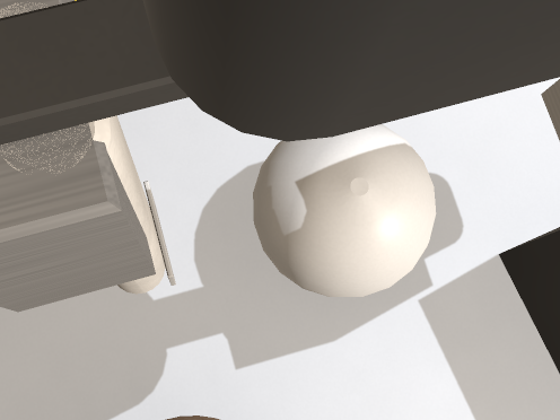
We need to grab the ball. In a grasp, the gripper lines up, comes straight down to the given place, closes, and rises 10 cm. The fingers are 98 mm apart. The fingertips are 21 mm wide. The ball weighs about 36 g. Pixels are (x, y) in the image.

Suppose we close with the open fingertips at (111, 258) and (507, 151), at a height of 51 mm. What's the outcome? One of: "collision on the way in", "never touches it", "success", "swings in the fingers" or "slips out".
never touches it
